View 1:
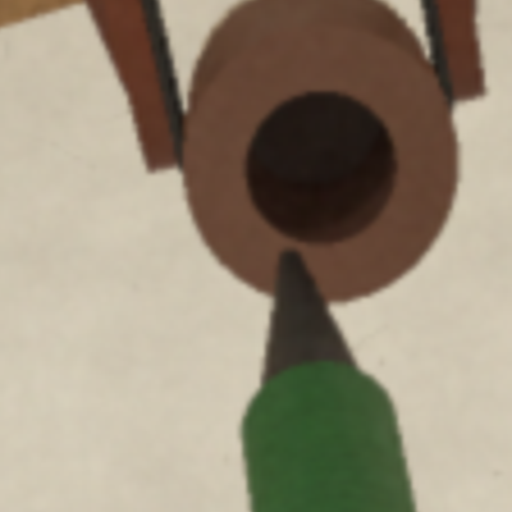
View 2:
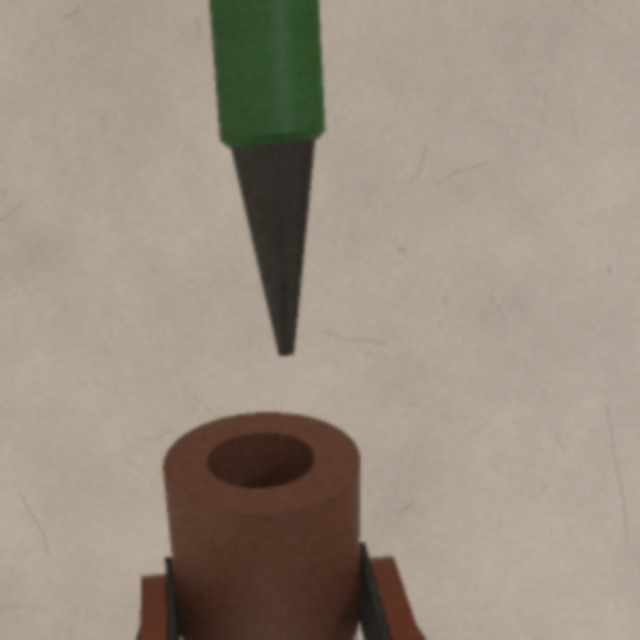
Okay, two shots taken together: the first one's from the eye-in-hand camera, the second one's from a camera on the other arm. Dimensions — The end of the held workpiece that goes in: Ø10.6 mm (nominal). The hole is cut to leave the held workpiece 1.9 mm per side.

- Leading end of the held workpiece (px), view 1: [290, 258]
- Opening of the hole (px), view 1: [320, 169]
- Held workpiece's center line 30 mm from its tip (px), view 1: [322, 448]
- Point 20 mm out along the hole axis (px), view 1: [328, 218]
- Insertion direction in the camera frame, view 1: [0.01, -0.46, 0.89]
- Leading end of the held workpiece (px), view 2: [286, 354]
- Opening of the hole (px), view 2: [260, 459]
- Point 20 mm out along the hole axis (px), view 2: [254, 320]
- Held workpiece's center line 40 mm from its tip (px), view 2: [265, 23]
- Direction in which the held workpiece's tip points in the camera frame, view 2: [0.09, 0.95, 0.29]
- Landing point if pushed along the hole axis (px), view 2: [288, 440]
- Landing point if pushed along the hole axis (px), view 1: [287, 224]
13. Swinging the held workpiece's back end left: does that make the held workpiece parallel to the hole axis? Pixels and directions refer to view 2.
No
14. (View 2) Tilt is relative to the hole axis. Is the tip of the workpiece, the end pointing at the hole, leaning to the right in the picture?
Yes
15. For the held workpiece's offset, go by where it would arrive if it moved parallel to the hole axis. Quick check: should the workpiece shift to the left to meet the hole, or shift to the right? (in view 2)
It should shift to the left.
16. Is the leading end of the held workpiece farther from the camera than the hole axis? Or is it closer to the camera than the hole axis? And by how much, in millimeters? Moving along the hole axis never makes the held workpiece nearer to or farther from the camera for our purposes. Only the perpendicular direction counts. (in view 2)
Farther, 4.8 mm
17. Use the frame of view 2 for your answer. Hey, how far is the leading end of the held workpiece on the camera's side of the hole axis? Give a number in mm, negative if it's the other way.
-4.8
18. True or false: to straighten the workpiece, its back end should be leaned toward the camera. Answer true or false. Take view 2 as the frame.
true
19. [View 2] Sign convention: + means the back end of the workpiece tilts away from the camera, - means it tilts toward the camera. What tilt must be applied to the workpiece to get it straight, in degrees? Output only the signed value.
-17
